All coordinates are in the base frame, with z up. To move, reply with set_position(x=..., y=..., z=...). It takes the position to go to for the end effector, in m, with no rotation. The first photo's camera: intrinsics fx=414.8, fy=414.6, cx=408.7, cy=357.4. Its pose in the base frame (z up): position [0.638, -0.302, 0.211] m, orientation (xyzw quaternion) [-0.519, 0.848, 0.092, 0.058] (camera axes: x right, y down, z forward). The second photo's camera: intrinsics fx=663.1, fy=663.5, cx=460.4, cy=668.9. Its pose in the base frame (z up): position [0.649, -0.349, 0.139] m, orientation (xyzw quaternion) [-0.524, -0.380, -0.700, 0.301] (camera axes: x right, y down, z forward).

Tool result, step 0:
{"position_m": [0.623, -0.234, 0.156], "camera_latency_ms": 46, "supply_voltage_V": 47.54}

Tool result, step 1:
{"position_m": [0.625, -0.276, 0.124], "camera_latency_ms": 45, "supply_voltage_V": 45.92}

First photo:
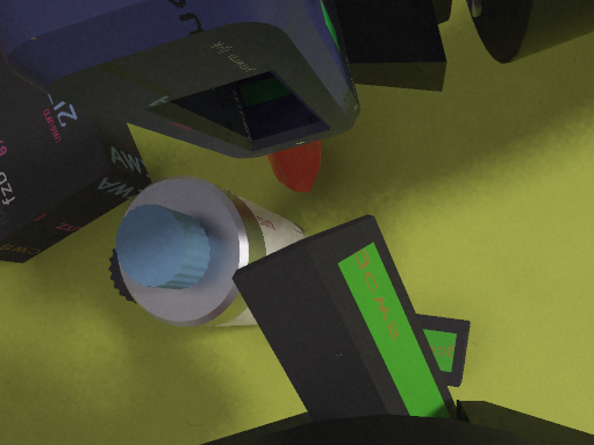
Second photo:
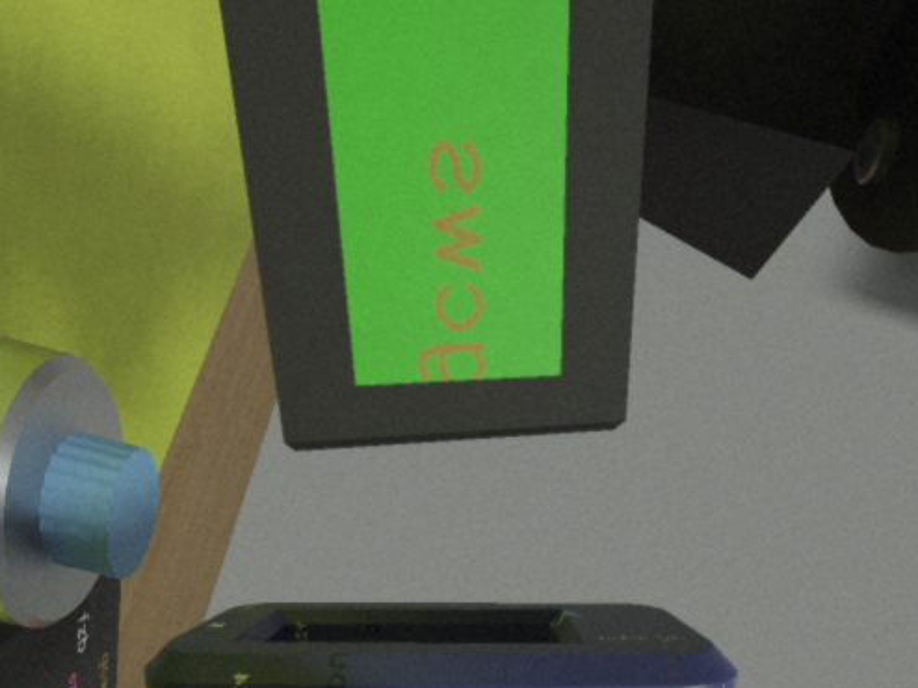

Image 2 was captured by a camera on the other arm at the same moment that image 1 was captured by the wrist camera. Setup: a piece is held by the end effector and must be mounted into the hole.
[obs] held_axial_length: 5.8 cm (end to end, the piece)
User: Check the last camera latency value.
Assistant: 45 ms
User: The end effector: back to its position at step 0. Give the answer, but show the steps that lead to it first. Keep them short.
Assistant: Now at [0.625, -0.276, 0.124]
Move by [-0.002, 0.042, 0.032]
x: 0.625 - 0.002 = 0.623
y: -0.276 + 0.042 = -0.234
z: 0.124 + 0.032 = 0.156
=> set_position(x=0.623, y=-0.234, z=0.156)
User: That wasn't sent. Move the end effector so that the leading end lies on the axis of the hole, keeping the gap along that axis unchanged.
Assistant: set_position(x=0.627, y=-0.272, z=0.120)
